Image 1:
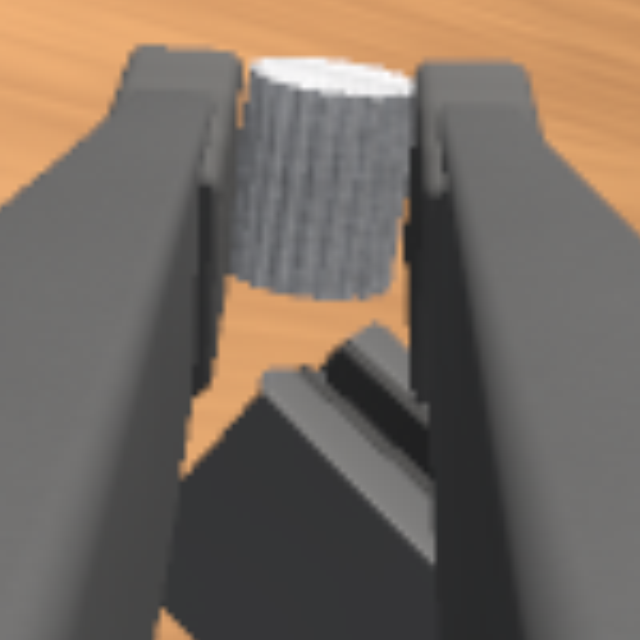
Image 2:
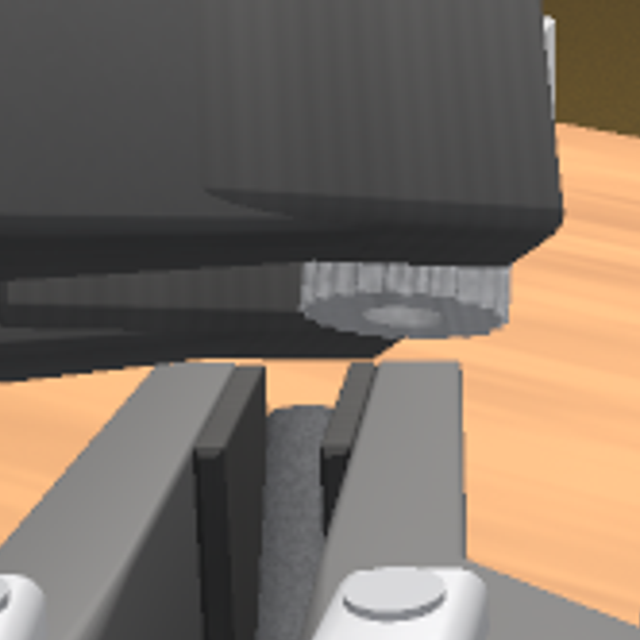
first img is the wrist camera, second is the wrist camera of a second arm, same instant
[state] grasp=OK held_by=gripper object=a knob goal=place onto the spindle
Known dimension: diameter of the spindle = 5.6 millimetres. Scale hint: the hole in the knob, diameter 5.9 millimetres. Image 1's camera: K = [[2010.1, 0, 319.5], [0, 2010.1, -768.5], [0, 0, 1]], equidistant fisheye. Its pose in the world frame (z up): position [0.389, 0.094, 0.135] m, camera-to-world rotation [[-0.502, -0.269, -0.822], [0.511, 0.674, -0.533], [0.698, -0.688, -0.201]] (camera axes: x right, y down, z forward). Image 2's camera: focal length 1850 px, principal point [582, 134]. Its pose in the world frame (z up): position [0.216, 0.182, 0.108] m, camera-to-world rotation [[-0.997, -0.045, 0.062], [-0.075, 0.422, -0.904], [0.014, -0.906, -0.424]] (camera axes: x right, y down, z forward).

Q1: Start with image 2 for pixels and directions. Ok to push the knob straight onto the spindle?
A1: Not yet. Swing the knob's rear end 2° to the left and 4° further from the camera, pivoting on its leading end. Shift the knob 6.2 mm to the left and 1.7 mm nearer to the camera. Then push it straight on.
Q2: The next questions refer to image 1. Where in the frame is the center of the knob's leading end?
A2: [306, 274]
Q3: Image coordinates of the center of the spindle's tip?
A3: [294, 378]
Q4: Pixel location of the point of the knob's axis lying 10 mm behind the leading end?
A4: [322, 167]
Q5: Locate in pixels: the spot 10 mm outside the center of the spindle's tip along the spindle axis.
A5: [299, 271]
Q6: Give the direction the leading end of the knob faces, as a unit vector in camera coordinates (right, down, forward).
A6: [-0.13, 0.97, -0.21]
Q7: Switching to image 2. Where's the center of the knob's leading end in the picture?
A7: [404, 317]
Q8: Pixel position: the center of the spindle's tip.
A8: [310, 415]
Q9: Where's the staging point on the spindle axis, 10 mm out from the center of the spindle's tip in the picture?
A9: [317, 274]
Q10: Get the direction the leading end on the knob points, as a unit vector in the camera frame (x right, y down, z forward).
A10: [-0.04, 0.95, -0.32]
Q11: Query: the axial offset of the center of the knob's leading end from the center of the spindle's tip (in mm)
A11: 7.6
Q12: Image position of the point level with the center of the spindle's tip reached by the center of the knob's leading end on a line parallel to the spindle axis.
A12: [402, 423]
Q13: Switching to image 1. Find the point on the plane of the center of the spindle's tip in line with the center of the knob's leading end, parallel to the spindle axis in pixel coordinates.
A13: [302, 353]
